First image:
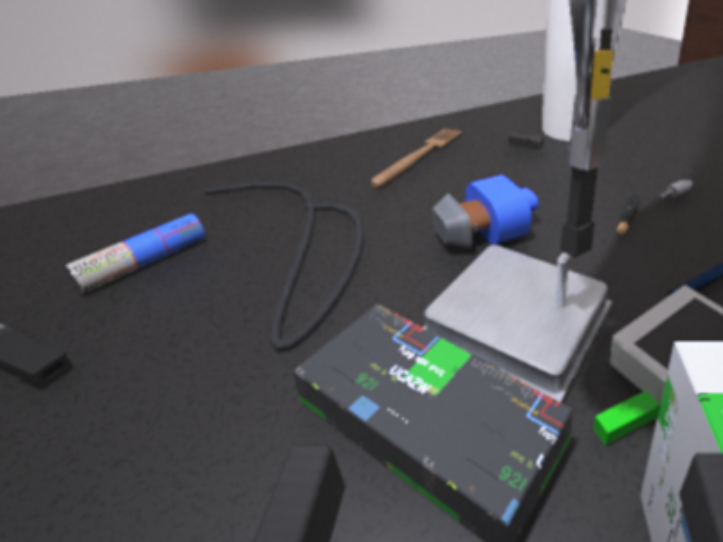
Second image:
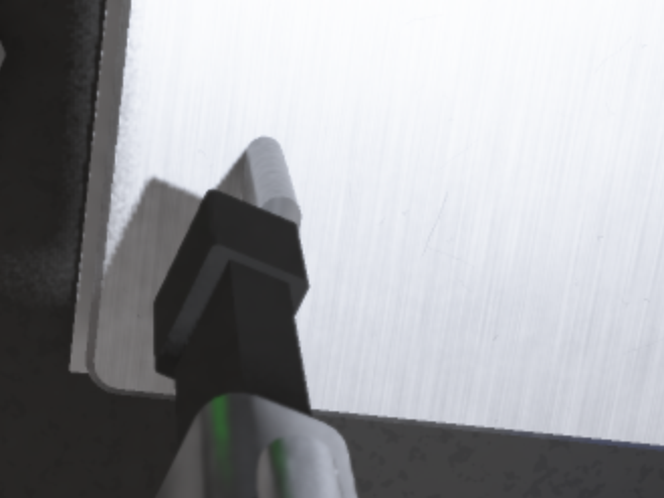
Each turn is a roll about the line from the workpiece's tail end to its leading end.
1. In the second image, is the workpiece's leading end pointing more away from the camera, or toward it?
away

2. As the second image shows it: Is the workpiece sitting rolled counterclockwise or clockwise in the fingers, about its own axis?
clockwise

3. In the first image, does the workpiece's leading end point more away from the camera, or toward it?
away
